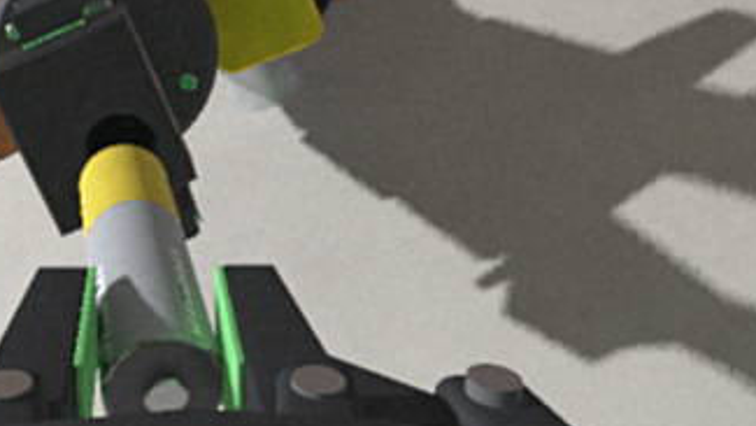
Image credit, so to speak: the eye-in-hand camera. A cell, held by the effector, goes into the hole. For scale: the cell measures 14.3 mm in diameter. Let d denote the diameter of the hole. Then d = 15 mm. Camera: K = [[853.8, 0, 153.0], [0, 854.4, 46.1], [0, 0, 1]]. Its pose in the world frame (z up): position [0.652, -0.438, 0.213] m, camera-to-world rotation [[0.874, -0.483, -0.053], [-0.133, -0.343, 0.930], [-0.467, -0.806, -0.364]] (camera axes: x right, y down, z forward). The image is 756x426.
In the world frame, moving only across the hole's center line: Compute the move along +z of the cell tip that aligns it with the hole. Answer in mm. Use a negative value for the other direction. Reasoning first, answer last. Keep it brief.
Move right ≈ -0.1 mm, along [0.89, -0.08, -0.45]
Move to the far side ≈ 3.7 mm, along [-0.46, -0.15, -0.88]
z: -0.1 × -0.45 + 3.7 × -0.88 = -3.2 mm
Answer: -3.2

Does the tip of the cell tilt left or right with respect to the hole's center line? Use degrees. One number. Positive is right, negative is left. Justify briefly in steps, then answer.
Tip at (123, 183)
50 mm back along its center line: (165, 391)
If it were straight, that would be at (130, 345)
The difference has a component of 33.2 px right
At about 9.03 px/mm, that's 33.2 / 9.03 = 3.7 mm
Its rear end leans asin(3.7 / 50) = 4° that way, so its tip points left
Answer: -4

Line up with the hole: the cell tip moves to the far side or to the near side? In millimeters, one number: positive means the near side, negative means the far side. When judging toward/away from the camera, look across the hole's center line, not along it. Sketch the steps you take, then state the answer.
Tip at (123, 183), hole at (121, 149)
Gap along the axis ≈ 29.0 mm
Pushed straight in, it lands at (120, 131)
Its miss has a component of 17.5 px to the near side
Scale that way ≈ 4.78 px/mm
Offset = 17.5 / 4.78 = 3.7 mm
Answer: -3.7

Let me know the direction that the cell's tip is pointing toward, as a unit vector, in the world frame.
[-0.01, 1.00, -0.03]

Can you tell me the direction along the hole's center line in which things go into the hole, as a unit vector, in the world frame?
[0.00, 0.98, -0.17]

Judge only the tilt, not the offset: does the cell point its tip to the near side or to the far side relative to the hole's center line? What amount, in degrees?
7° to the near side
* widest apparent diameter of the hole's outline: 74 px
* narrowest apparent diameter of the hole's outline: 71 px
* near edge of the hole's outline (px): (119, 113)
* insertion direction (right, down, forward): [-0.05, -0.20, 0.98]
